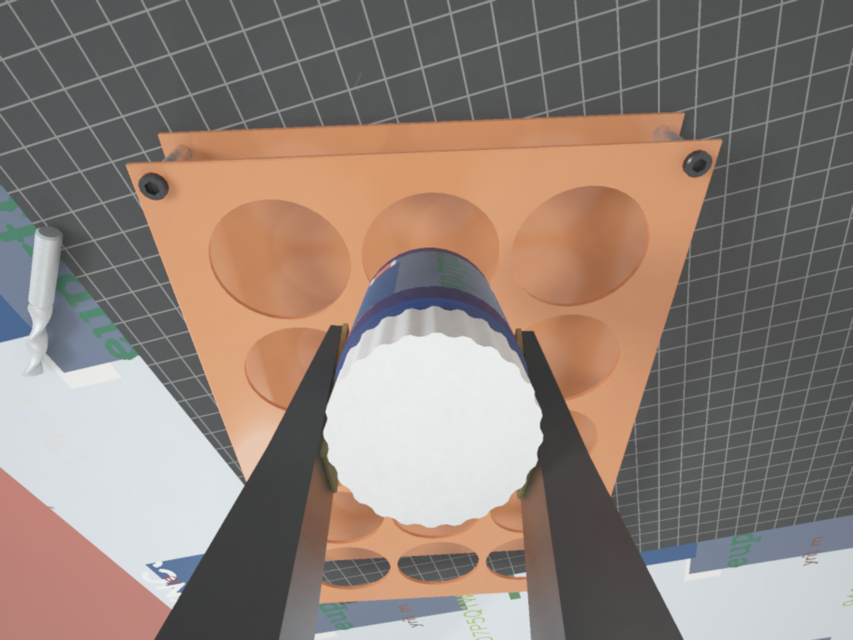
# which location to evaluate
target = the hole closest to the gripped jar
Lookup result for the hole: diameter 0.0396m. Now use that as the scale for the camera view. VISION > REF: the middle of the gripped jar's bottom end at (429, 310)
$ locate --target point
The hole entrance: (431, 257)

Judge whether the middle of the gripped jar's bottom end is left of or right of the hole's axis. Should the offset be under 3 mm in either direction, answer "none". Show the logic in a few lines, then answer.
Leading end at (429, 310), hole at (431, 257)
Gap along the axis ≈ 27.2 mm
Pushed straight in, it lands at (424, 253)
Its miss has a component of 6.3 px left
Scale that way ≈ 3.52 px/mm
Offset = 6.3 / 3.52 = 1.8 mm
Answer: none

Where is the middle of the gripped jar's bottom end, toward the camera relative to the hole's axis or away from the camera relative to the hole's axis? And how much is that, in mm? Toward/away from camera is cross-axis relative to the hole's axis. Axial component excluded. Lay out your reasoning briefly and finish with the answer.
Leading end at (429, 310), hole at (431, 257)
Gap along the axis ≈ 27.2 mm
Pushed straight in, it lands at (424, 253)
Its miss has a component of 4.6 px toward the camera
Scale that way ≈ 3.04 px/mm
Offset = 4.6 / 3.04 = 1.5 mm
Answer: 1.5 mm toward

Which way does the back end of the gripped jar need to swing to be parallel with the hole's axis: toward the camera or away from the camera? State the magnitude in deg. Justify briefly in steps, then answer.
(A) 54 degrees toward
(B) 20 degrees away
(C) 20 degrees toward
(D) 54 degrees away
If it were straight, the gripped jar would be seen about 37° from end-on
It's seen about 17° from end-on
Its back end leans 37 - 17 = 20° toward the camera, so its leading end points away from the camera
Answer: B

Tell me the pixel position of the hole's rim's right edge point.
(500, 251)

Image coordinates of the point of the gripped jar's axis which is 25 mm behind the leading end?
(430, 346)

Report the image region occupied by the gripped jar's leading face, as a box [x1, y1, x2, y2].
[372, 254, 485, 362]

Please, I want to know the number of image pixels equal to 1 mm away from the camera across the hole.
3.0

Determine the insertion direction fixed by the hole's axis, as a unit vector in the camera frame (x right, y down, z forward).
[-0.04, -0.61, 0.79]

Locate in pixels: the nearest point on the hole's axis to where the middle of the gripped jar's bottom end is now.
(436, 314)
